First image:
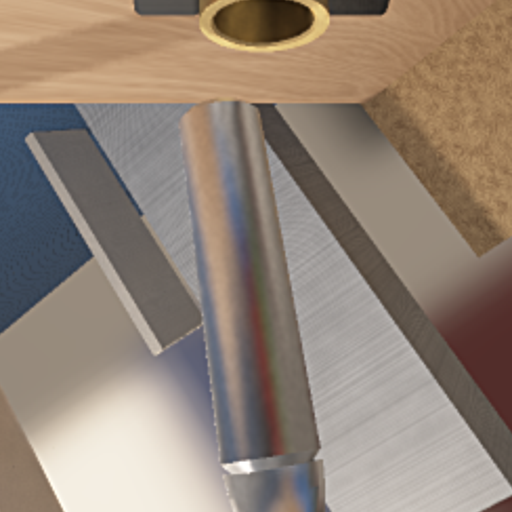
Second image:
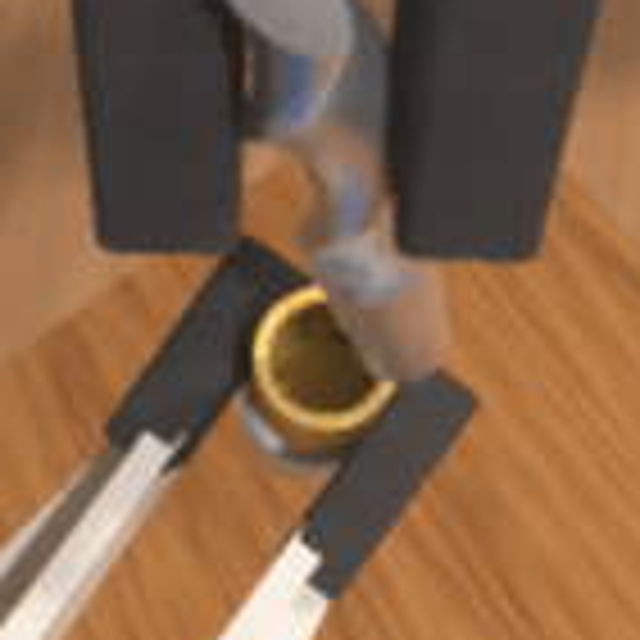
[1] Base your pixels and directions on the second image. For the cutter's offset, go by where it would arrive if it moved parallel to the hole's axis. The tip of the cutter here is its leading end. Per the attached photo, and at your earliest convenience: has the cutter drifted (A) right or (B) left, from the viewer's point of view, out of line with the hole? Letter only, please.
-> A
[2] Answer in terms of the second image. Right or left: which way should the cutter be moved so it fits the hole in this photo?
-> left
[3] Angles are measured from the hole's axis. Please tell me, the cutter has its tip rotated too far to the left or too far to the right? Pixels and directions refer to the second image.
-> Too far to the right.
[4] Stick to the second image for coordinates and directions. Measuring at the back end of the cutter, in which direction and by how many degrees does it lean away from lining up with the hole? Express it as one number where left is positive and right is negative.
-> +10°
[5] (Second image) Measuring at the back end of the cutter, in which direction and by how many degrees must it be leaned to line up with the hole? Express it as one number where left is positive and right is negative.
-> -10°
